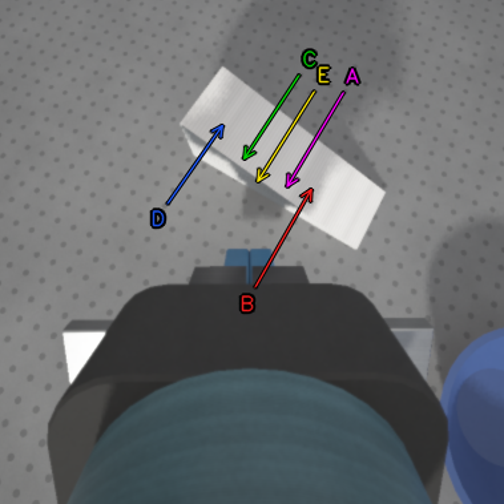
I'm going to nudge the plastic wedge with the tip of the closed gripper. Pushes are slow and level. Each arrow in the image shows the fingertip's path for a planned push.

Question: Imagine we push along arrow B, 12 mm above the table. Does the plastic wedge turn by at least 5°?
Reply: Yes
